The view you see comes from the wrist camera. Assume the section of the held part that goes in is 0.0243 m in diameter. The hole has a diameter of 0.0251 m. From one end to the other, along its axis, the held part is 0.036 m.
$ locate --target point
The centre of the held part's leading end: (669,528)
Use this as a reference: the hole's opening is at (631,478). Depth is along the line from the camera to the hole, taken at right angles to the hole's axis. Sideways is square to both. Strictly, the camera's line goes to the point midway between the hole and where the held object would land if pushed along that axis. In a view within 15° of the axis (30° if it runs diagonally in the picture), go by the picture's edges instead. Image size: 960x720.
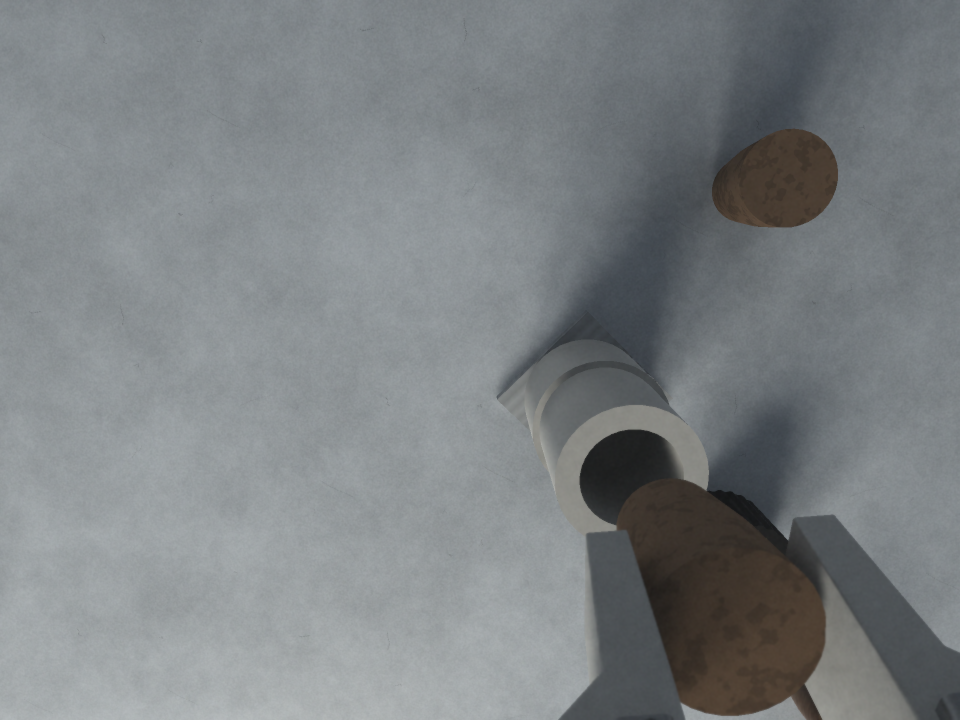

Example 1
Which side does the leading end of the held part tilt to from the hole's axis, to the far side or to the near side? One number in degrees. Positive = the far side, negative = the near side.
4

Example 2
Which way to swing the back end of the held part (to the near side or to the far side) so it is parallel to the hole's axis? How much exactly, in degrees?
Far side, 4 degrees

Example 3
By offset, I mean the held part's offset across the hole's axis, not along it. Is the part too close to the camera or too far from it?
Too close

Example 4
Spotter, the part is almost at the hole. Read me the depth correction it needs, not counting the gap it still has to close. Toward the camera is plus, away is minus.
-3.2 mm
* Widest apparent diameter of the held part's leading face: 106 px
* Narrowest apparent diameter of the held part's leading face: 98 px
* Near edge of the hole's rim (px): (606,436)
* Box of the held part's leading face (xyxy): [616, 478, 722, 577]
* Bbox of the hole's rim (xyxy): [579, 429, 683, 526]
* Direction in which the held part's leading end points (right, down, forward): [0.03, -0.16, 0.99]
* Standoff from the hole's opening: 0.0320 m
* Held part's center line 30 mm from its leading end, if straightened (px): (726,623)
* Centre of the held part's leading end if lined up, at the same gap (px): (670,545)
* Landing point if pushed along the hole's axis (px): (630,465)
